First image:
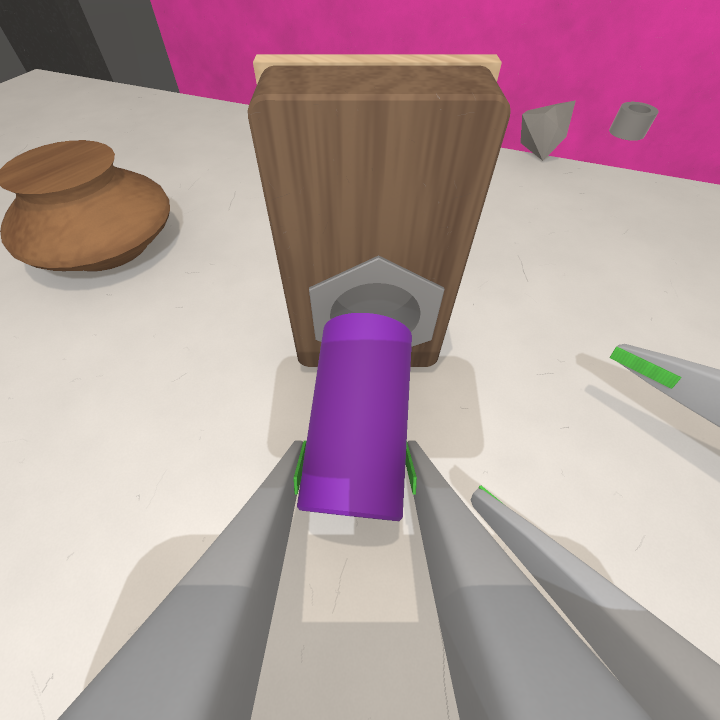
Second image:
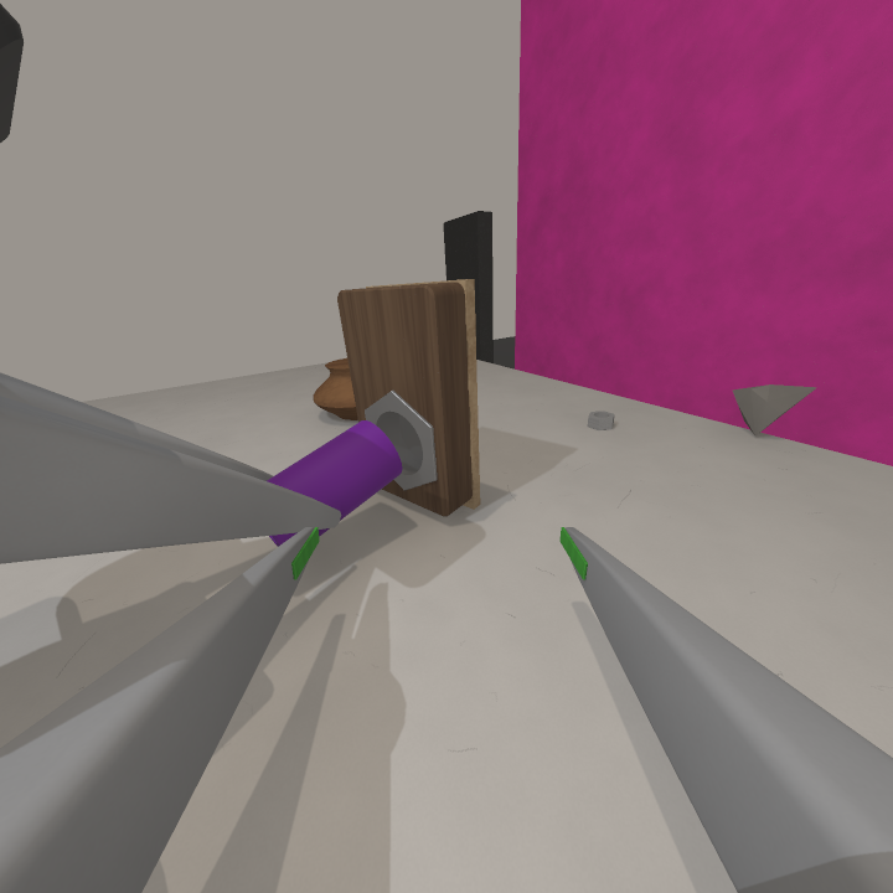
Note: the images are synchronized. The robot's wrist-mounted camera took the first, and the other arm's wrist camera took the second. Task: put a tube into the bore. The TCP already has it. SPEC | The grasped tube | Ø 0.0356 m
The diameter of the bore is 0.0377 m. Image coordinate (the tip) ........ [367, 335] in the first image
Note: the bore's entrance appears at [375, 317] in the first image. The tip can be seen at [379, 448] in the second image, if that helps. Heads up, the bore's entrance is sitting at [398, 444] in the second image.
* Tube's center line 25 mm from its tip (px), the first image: [361, 394]
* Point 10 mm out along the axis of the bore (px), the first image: [375, 335]
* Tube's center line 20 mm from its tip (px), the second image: [350, 469]
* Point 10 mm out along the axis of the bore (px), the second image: [384, 450]
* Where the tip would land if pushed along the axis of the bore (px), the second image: [393, 442]
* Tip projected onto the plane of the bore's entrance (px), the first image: [366, 316]

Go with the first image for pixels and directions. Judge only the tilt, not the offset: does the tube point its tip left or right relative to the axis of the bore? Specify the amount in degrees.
7° right

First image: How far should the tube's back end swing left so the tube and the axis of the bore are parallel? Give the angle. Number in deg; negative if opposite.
-7

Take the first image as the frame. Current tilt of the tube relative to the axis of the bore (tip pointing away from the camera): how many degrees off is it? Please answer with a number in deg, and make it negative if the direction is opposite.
-13

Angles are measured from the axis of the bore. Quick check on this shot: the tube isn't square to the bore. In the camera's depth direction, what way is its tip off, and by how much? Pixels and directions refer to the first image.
Toward the camera, 13°

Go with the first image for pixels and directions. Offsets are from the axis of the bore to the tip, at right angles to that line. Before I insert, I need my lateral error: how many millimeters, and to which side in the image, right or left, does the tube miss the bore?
3 mm, left

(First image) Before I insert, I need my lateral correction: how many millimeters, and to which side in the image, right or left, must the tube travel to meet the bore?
3 mm, right

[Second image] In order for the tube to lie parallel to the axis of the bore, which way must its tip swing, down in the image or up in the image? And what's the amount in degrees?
9° down

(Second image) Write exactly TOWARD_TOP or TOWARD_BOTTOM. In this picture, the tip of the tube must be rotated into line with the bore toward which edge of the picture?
TOWARD_BOTTOM

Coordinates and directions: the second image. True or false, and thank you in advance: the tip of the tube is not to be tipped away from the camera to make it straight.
False

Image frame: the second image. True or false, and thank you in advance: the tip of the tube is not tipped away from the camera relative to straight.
True
